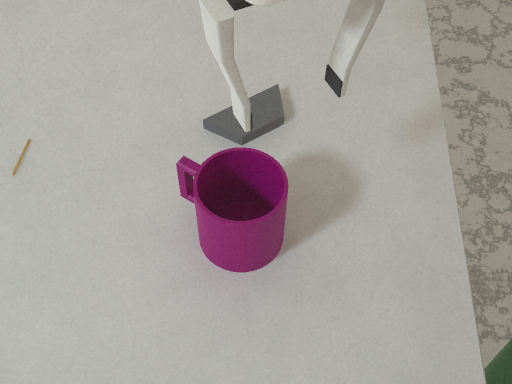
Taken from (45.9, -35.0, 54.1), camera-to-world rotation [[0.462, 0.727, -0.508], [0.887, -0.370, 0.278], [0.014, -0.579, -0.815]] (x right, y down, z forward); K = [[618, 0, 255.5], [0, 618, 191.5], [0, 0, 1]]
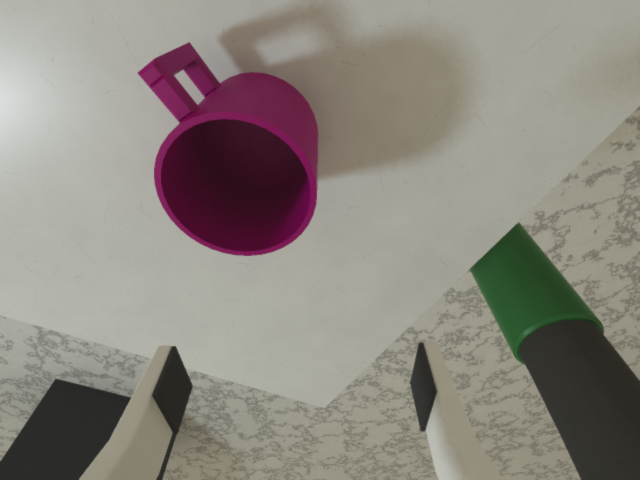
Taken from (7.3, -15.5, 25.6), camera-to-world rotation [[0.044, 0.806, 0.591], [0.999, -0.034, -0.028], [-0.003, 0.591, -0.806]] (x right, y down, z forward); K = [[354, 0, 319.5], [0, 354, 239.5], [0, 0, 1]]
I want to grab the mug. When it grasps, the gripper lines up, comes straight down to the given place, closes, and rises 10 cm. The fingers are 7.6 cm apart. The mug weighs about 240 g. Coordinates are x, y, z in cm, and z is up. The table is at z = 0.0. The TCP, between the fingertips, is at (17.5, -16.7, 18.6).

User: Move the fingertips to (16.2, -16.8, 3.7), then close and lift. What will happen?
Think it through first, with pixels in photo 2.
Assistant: Open fingertips: (248, 152) and (365, 149)
Their height above the table: 3.7 cm
Way in: clear.
The fingers overlap it by 5.1 cm from their tips.
Width at the pads: 0.5 cm
Once gripped, the pads press on it about 5° from head-on.
Weight: about 240 g
Center of mass: (246, 148), 4.4 cm horizontally from the middle of where it's gripped
The pads can hold that.
Answer: It's held firmly, and lifts cleanly.
